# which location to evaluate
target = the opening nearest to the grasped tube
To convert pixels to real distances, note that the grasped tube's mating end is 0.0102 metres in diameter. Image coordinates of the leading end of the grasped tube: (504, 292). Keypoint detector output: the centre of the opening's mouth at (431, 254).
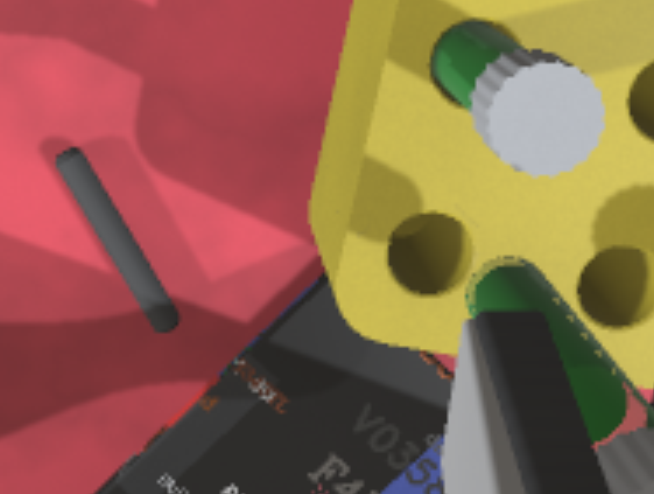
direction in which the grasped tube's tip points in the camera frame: [0.00, -0.24, 0.97]
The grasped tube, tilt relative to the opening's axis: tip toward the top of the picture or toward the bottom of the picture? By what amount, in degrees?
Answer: 0 degrees
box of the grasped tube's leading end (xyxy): [468, 257, 541, 326]
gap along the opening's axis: 15.3 mm
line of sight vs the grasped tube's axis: 25 degrees
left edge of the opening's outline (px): (388, 254)
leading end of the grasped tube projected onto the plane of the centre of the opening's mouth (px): (476, 252)
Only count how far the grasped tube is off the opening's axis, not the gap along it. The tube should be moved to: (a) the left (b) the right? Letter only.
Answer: a
